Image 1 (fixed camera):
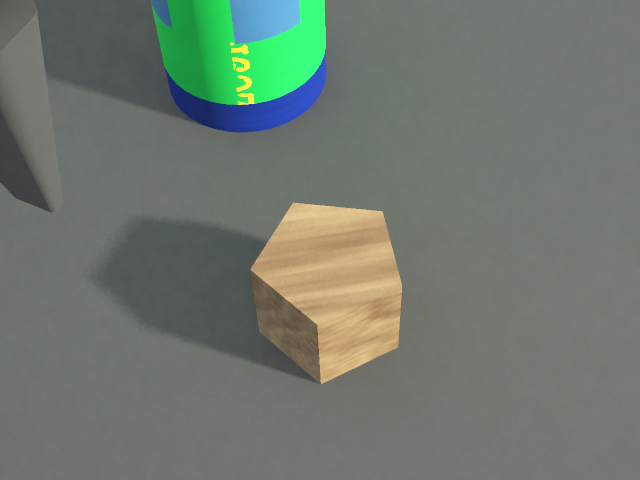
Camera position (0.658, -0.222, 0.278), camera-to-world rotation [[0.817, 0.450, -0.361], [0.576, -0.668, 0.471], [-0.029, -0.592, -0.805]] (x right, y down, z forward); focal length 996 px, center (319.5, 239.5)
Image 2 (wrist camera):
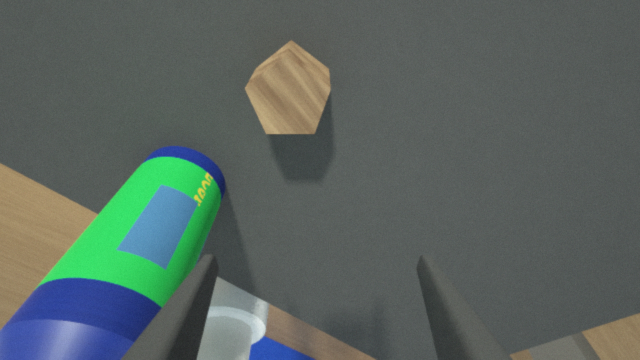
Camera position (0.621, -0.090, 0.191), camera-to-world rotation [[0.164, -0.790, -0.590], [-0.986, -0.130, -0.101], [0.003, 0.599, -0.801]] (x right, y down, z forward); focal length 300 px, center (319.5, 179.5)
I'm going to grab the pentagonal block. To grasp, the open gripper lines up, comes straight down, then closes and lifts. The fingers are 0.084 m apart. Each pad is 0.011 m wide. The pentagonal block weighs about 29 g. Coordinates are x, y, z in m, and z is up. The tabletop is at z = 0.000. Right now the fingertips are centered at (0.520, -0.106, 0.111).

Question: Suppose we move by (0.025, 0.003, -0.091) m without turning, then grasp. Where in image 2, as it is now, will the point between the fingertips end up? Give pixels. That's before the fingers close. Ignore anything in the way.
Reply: (320, 113)

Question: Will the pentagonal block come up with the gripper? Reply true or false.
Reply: true
